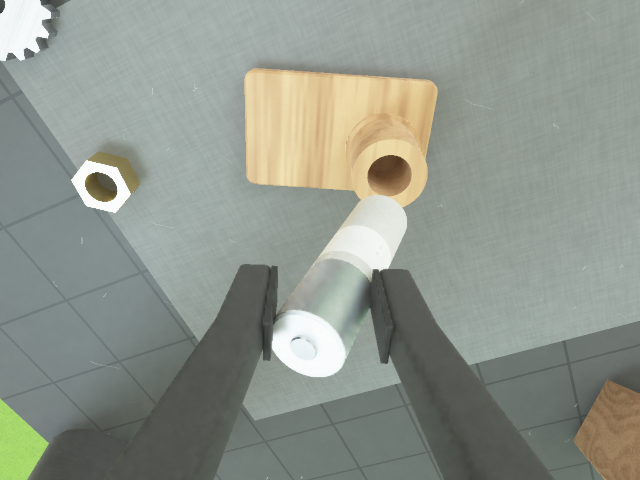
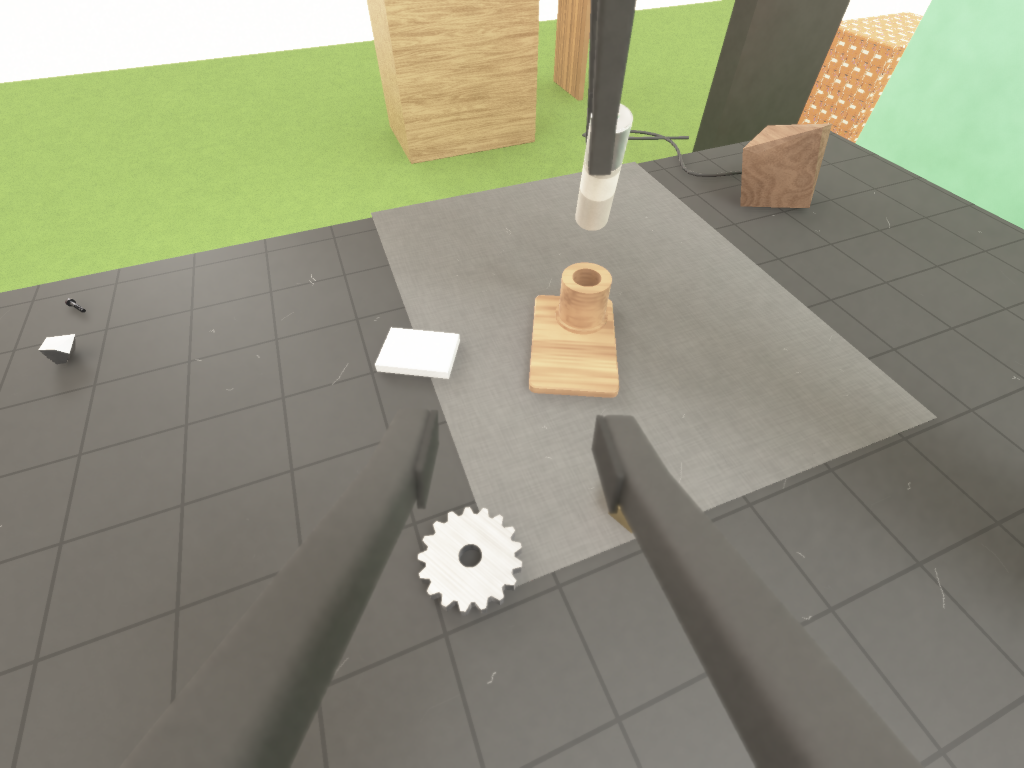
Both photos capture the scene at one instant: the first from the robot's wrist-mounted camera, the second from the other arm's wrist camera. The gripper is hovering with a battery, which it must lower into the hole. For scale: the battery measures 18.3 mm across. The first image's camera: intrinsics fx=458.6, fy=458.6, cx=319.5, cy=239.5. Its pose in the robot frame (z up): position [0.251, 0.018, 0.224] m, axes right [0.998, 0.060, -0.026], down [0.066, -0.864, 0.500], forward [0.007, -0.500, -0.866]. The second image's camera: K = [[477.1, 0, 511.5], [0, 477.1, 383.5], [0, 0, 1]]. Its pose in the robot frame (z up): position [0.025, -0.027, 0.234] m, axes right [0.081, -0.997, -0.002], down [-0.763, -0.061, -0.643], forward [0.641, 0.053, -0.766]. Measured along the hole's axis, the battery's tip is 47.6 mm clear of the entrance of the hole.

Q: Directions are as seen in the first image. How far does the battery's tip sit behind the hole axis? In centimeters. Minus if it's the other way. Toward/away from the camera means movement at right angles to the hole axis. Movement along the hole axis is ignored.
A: -0.58

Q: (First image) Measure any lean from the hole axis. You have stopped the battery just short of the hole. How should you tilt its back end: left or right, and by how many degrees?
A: Right, 18.5°

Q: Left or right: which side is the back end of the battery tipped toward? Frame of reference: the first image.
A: Left

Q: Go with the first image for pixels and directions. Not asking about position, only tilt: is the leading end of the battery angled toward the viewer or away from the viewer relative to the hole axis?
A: away

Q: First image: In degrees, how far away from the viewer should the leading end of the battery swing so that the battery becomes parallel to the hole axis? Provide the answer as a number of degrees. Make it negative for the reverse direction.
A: -6.1

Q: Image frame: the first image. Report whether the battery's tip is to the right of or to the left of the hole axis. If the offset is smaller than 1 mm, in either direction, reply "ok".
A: left

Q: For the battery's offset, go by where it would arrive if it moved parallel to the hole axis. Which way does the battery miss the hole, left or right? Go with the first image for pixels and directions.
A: left

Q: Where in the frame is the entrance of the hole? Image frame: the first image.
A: [389, 176]

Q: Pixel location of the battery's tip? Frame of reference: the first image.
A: [380, 219]

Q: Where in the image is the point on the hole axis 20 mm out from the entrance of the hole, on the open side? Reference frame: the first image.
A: [394, 195]

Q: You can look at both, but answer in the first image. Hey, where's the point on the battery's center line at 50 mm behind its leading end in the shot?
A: [328, 306]

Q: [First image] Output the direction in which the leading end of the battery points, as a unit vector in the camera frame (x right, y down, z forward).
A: [0.36, -0.46, 0.81]

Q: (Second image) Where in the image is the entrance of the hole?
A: [586, 277]

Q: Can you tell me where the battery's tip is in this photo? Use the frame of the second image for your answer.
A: [591, 217]

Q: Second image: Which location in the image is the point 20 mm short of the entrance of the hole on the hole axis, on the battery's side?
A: [590, 251]

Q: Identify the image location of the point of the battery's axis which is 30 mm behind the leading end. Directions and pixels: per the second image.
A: [599, 177]

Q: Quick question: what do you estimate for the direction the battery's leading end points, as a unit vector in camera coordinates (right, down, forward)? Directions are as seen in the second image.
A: [0.02, 0.35, 0.94]

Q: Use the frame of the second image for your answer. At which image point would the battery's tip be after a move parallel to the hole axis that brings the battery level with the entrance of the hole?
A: [582, 285]

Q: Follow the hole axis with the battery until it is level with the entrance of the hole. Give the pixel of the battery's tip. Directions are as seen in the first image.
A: [370, 167]

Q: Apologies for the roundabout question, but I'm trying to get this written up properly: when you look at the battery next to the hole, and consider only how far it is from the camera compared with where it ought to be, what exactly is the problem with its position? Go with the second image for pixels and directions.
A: It's too close to the camera

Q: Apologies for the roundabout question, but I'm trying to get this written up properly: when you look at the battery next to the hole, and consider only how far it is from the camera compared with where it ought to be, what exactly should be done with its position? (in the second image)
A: Move it farther from the camera
